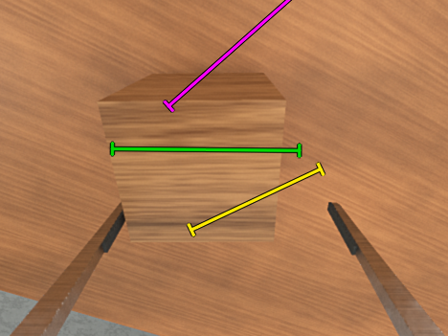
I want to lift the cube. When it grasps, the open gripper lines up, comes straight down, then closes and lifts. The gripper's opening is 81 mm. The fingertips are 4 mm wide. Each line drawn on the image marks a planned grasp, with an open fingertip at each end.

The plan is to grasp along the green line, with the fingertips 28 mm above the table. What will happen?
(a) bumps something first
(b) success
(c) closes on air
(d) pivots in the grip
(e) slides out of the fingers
b
